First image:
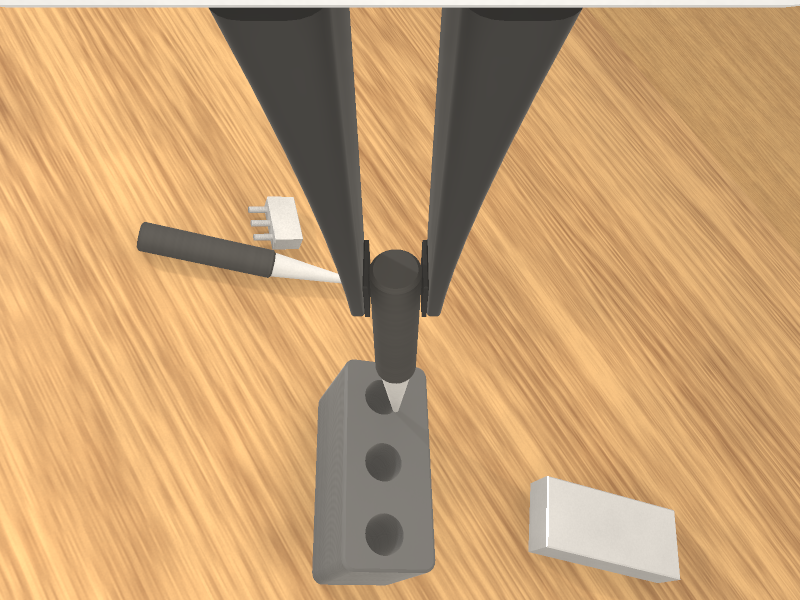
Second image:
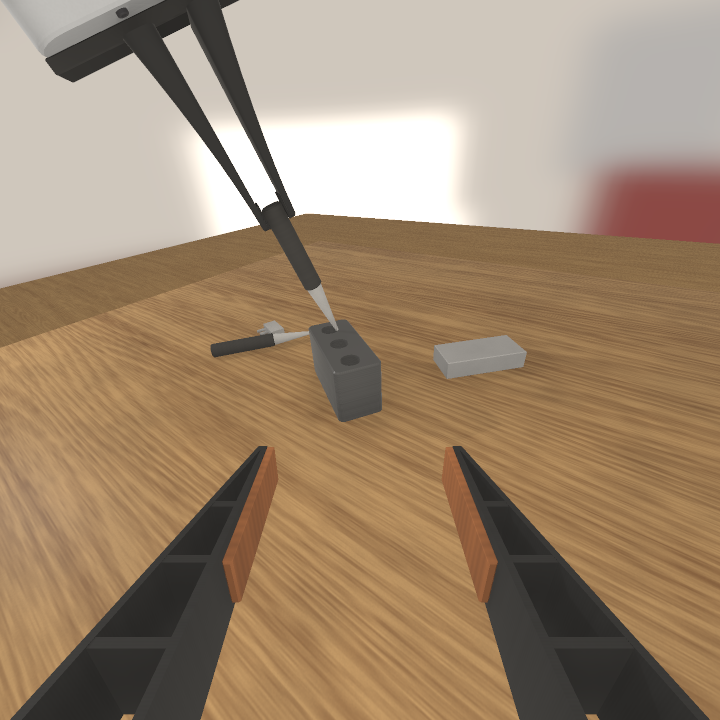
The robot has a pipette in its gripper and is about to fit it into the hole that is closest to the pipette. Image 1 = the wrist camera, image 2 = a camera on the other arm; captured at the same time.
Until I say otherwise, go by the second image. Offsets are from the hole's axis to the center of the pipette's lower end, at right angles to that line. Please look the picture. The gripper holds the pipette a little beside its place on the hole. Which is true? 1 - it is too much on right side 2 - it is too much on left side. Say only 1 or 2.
1
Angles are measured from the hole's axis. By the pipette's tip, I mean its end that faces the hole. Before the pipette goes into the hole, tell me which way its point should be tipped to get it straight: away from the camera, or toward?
Toward
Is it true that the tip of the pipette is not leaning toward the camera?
Yes
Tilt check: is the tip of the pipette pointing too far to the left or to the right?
right
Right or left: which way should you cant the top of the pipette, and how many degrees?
Right, 20 degrees
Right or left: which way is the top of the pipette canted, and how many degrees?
Left, 20 degrees
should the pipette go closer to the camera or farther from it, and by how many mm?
farther from the camera, 3.6 mm
